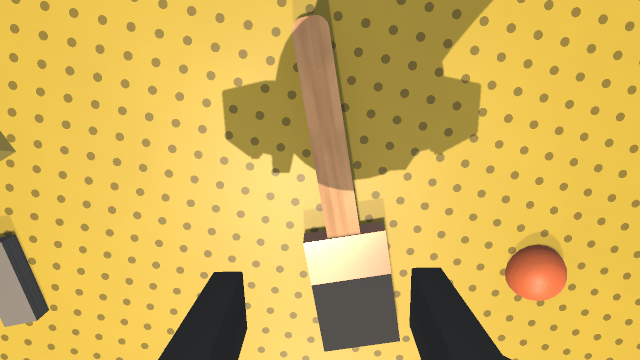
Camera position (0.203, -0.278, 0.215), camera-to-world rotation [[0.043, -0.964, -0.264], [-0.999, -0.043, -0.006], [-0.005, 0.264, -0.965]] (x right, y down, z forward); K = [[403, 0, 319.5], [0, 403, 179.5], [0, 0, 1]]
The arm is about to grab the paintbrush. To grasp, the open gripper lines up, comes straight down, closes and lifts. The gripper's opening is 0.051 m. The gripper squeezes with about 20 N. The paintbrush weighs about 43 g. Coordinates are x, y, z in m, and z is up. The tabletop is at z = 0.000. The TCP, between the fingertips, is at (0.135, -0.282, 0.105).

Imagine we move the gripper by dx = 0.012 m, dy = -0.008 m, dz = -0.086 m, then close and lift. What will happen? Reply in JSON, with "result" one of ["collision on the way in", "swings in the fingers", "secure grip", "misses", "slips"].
{"result": "misses"}
